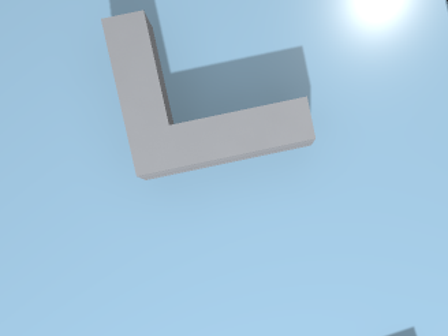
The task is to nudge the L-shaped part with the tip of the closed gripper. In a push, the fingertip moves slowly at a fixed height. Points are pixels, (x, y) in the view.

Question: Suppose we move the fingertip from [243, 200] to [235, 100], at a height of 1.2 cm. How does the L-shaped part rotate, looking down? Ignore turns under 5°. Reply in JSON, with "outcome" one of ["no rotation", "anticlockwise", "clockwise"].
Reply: {"outcome": "anticlockwise"}
